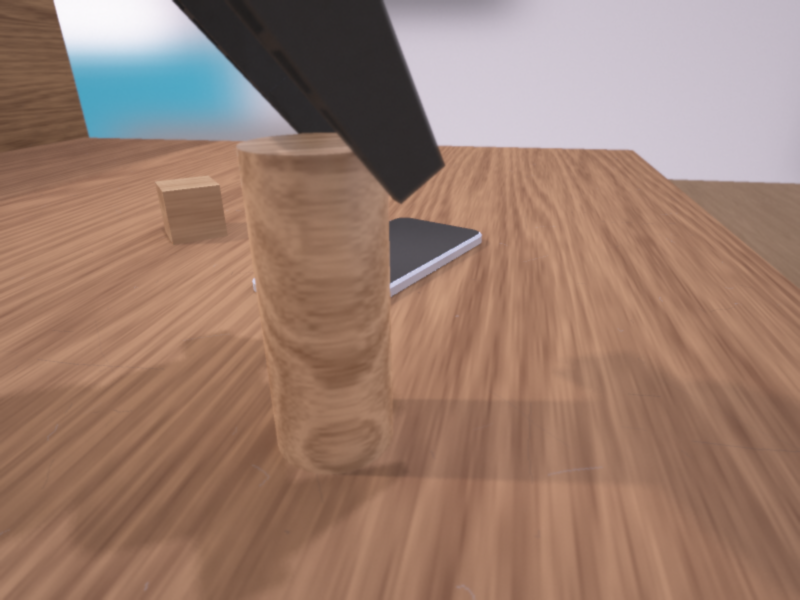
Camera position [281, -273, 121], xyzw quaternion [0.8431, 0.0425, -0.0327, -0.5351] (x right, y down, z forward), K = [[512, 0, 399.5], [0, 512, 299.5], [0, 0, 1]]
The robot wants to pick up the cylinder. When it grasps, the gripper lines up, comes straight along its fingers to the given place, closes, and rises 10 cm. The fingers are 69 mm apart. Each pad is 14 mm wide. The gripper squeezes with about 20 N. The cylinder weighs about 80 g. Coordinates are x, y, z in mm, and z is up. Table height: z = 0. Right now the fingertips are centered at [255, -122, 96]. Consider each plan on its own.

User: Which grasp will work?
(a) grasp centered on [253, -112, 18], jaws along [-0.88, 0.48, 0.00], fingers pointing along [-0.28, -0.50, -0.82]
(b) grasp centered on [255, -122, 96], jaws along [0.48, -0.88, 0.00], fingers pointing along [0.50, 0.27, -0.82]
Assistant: (b)

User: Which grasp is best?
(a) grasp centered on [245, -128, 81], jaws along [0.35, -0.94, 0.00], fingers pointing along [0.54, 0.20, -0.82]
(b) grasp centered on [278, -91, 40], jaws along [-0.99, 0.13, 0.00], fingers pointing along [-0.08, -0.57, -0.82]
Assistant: (a)

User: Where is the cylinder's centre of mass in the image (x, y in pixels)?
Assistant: [326, 306]

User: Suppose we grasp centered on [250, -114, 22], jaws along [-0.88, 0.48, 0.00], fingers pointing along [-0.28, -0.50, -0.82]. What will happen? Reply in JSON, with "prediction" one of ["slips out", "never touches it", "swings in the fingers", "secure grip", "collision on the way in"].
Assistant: {"prediction": "slips out"}

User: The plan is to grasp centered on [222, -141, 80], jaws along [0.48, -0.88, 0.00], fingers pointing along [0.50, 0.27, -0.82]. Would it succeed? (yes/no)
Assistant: no

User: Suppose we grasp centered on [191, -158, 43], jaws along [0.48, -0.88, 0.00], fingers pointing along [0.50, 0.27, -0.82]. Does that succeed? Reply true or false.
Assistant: false

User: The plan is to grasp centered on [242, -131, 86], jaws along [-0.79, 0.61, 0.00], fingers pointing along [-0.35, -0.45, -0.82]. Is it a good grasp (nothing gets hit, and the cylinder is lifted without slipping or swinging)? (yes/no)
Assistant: yes

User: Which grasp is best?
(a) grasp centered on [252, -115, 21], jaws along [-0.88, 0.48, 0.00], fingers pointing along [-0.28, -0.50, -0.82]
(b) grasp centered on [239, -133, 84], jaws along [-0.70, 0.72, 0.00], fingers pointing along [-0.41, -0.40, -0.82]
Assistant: (b)

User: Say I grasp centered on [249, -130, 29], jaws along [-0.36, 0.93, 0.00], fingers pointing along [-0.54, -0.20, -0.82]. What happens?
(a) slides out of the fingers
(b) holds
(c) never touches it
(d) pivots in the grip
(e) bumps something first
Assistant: b

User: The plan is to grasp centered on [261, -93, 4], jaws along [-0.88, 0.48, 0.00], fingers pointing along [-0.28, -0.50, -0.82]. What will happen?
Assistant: A finger hits the table on the way in.
